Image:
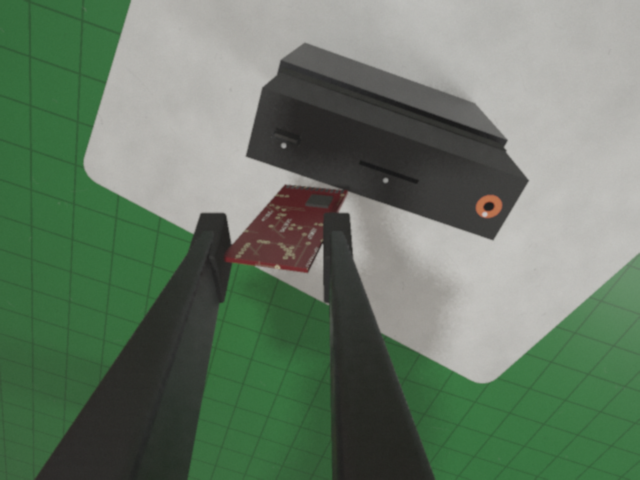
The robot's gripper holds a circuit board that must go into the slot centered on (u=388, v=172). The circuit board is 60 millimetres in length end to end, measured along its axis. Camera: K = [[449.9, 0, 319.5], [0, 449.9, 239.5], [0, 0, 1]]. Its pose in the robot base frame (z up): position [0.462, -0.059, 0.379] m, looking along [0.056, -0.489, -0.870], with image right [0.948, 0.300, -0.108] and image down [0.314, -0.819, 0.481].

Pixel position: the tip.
x=316, y=188

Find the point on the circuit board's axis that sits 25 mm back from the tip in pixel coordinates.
x=298, y=214

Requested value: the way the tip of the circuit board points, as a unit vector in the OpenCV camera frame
[0.24, -0.46, 0.86]

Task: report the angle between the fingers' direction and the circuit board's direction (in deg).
19

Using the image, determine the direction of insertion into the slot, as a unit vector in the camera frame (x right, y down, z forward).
[0.11, -0.48, 0.87]

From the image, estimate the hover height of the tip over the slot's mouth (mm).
16.6

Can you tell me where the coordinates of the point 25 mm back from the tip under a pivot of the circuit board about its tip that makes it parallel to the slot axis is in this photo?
x=307, y=216

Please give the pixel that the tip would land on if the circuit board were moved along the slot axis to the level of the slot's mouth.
x=320, y=174

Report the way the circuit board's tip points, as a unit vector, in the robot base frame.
[0.13, 0.03, -0.99]

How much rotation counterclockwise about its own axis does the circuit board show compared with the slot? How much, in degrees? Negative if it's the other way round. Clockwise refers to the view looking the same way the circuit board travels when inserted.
17

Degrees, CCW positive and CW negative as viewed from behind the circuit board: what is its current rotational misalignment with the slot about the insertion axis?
17°

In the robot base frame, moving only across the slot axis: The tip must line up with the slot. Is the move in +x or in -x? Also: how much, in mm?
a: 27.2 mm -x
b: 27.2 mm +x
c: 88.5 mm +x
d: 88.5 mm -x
b

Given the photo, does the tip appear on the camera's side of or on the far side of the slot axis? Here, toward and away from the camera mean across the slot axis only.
far side

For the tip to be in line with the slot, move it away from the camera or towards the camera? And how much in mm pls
4.2 mm towards

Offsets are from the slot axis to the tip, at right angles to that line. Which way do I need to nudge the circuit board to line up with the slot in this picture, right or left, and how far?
Right, 29.0 mm

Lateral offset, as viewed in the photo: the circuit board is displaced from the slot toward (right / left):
Left

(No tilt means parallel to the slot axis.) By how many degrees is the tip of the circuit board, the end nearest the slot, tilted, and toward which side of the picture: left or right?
8° to the right

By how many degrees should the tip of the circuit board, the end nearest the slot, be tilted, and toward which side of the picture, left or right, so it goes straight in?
8° to the left

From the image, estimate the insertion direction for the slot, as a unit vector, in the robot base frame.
[0.00, 0.00, -1.00]

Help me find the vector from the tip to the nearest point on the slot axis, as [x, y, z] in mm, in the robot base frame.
[27.2, 10.8, 0.0]
